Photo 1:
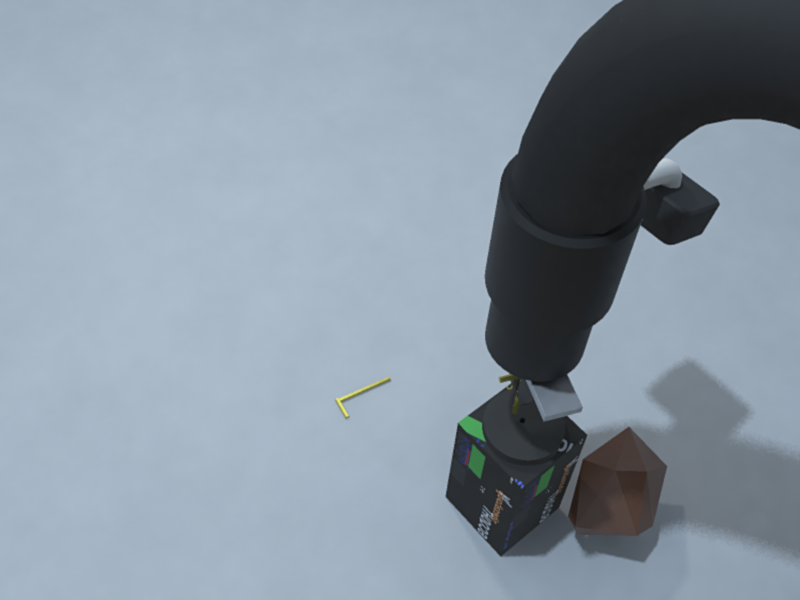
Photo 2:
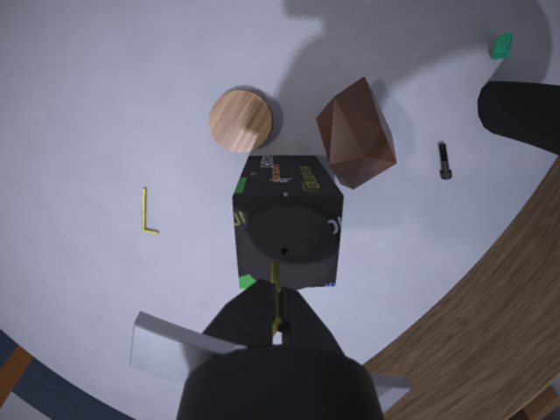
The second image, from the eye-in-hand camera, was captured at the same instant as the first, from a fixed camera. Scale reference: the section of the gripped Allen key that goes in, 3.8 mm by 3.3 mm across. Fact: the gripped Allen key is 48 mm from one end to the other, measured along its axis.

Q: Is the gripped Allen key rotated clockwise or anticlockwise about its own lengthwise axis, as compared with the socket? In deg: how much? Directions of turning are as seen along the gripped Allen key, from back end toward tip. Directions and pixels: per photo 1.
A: Can't tell exactly from this view: probably between 40° clockwise and 2° clockwise. A closer look or another angle would help.
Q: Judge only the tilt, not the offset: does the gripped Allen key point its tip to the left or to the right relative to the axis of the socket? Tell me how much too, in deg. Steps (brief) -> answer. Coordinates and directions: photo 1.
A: Tip at (514, 412)
10 mm back along its center line: (516, 404)
If it were straight, that would be at (516, 404)
The difference has a component of 0.0 px to the right
At about 1.59 px/mm, that's 0.0 / 1.59 = 0.0 mm
Its back end leans asin(0.0 / 10) = 0° that way
Answer: 0°
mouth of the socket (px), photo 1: (522, 420)
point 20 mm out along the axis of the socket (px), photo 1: (527, 404)
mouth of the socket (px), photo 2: (284, 251)
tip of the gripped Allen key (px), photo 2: (274, 262)
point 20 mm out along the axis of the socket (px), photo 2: (286, 271)
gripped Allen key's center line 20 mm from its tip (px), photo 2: (275, 285)
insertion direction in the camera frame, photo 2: [-0.03, -0.37, 0.93]
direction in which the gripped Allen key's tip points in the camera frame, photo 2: [-0.03, -0.37, 0.93]
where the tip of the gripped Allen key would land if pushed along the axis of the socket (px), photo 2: (274, 256)
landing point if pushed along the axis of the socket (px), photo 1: (513, 417)
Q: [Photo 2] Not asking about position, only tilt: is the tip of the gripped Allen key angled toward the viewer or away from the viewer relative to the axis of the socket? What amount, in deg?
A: 0°
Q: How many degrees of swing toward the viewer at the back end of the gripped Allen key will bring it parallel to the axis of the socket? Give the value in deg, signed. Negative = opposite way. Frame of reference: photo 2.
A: 0
